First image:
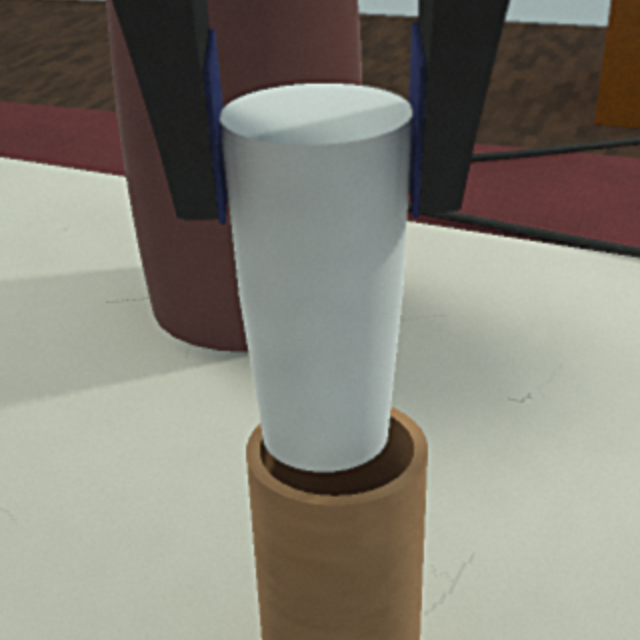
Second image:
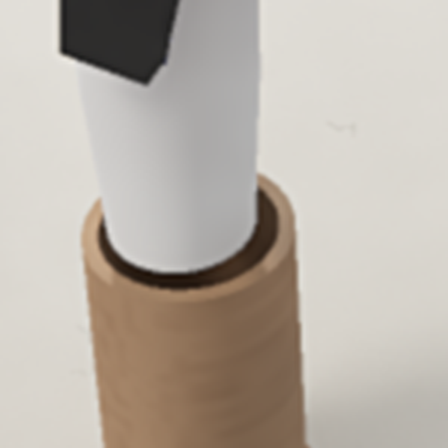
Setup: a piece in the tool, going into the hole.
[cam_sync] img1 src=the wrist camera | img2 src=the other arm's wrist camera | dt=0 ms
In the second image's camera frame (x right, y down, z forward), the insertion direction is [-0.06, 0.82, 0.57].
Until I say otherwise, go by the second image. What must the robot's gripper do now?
Shift the piece 0.8 mm right and 1.3 mm away from the camera. Then guide it straight in.
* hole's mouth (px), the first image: [336, 446]
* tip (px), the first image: [325, 433]
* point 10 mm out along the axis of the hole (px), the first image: [335, 386]
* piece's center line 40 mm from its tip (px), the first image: [317, 154]
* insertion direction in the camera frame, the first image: [0.03, 0.83, 0.55]
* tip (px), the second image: [181, 222]
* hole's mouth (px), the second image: [189, 228]
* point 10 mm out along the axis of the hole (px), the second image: [184, 165]
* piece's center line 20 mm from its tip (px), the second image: [171, 92]
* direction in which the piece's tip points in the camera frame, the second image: [-0.06, 0.82, 0.57]
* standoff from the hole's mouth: 2.3 mm
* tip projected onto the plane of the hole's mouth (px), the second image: [182, 236]
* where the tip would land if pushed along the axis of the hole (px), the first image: [325, 446]
